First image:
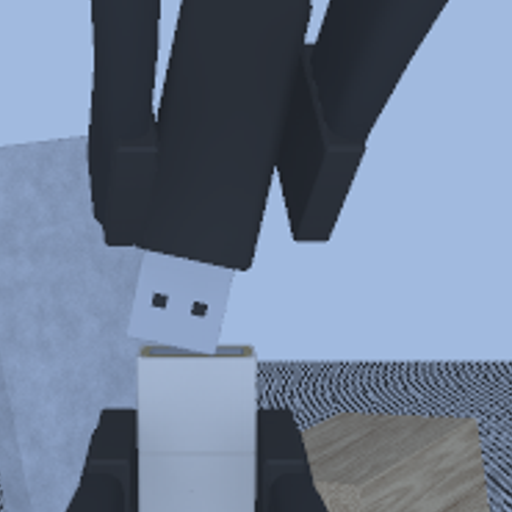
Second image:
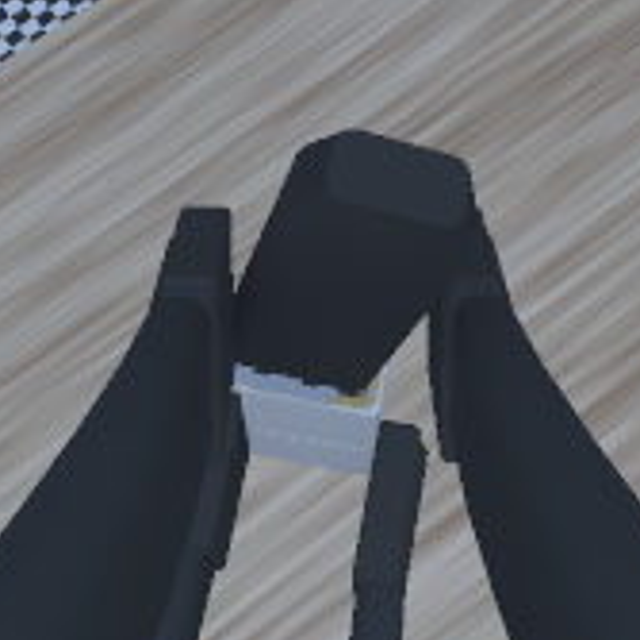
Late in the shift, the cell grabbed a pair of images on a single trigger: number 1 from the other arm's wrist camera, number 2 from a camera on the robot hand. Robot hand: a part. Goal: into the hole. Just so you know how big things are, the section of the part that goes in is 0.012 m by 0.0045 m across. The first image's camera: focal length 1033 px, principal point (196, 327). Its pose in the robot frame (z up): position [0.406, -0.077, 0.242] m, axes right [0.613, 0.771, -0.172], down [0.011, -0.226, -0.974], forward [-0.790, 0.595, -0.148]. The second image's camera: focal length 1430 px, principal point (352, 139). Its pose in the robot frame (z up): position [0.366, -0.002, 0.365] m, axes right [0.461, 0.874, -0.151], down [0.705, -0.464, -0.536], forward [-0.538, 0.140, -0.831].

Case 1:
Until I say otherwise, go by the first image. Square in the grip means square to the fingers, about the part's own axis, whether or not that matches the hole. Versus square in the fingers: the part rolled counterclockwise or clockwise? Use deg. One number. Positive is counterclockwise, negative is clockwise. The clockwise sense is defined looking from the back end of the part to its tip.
-11
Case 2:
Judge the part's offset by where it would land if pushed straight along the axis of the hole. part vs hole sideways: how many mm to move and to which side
3.5 mm, right
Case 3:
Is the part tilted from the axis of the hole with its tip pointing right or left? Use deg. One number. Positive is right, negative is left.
-13
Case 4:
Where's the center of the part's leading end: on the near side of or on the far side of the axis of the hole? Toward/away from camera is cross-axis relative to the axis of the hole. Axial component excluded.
Near side
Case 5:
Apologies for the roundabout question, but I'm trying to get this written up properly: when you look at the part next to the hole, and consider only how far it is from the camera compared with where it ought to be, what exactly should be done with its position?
Move it farther from the camera
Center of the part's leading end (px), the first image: (170, 343)
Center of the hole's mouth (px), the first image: (196, 351)
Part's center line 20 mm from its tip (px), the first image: (203, 196)
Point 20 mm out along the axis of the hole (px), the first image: (196, 202)
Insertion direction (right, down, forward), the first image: [0.00, 0.98, 0.18]
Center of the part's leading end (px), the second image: (280, 373)
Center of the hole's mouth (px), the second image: (315, 368)
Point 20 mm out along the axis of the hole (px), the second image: (312, 298)
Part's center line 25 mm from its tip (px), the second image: (328, 294)
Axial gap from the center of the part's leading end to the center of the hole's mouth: 1.4 mm
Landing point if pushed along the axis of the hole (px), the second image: (280, 378)
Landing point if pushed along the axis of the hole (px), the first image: (170, 354)
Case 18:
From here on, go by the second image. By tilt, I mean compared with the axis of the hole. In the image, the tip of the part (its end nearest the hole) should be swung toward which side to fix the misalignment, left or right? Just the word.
right
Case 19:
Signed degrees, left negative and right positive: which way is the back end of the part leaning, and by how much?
+12°
